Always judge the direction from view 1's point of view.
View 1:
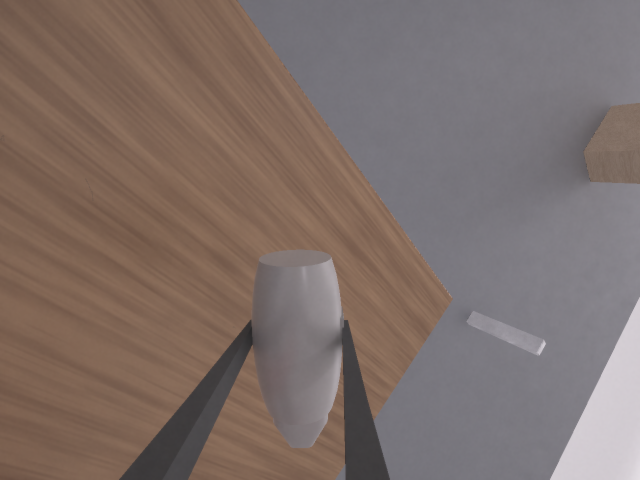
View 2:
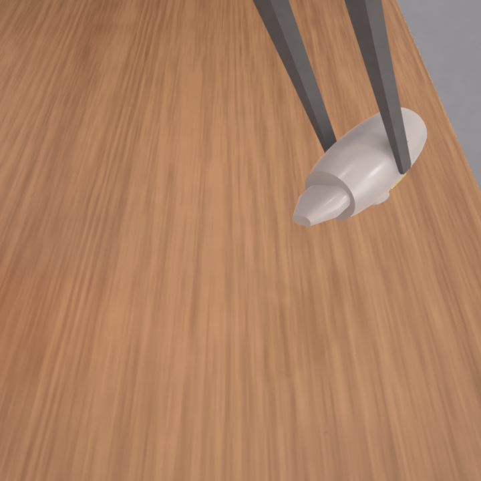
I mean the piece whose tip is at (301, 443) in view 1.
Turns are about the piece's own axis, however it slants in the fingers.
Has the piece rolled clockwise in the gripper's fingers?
no
